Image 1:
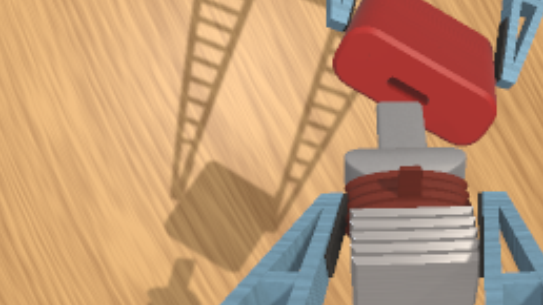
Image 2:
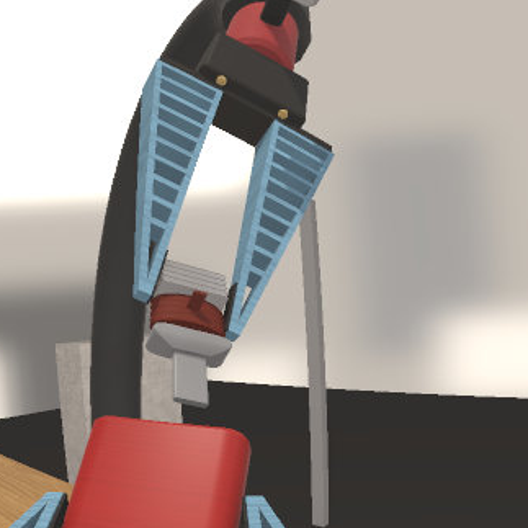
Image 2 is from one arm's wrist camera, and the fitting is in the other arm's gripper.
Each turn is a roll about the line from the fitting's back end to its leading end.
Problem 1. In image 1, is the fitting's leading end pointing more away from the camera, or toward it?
Away

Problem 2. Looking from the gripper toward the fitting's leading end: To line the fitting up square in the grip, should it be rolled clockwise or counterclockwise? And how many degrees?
Counterclockwise, 7°

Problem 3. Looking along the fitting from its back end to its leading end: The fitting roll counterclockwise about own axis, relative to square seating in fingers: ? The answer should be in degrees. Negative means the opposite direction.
-7

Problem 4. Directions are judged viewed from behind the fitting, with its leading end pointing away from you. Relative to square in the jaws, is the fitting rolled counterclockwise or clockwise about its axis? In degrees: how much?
Clockwise, 7°
